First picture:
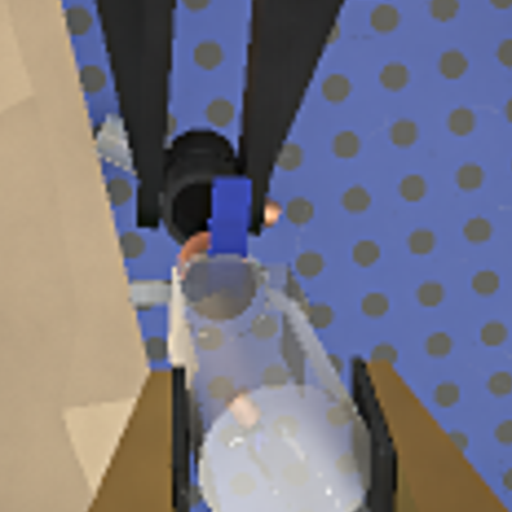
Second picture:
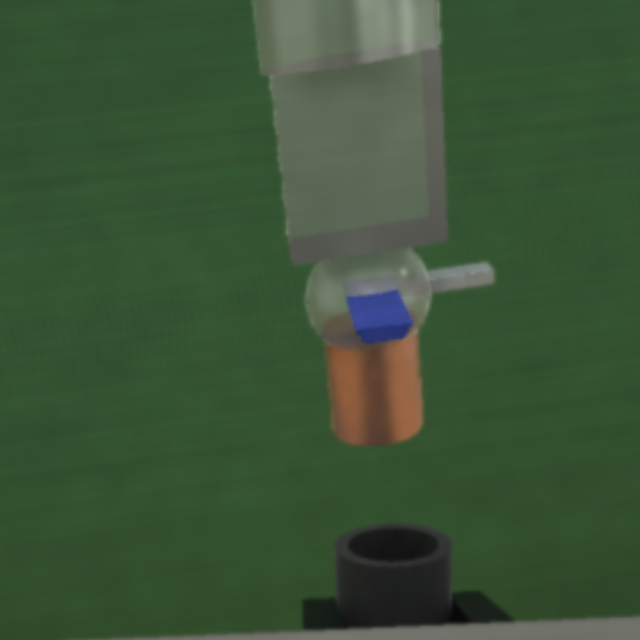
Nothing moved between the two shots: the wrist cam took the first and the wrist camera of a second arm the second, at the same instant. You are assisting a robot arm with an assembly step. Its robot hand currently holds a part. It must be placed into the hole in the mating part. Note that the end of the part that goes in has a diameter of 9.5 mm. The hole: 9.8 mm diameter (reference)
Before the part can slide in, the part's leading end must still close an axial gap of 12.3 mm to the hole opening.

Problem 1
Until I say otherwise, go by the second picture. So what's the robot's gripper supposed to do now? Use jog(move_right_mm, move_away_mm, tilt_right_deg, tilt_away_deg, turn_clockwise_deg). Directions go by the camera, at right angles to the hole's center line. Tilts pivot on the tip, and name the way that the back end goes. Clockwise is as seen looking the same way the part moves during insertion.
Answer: jog(1.4, -2.9, 3, 8, 0)
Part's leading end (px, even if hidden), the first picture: [211, 262]
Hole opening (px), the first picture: [203, 211]
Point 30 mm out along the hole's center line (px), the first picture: [207, 294]
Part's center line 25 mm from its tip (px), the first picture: [232, 319]
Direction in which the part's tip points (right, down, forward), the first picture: [-0.11, -0.25, 0.96]
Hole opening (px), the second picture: [392, 544]
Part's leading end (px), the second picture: [377, 428]
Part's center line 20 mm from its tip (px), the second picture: [363, 240]
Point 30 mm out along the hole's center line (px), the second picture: [389, 261]
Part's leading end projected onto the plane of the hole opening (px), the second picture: [379, 534]
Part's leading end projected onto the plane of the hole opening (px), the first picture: [209, 230]
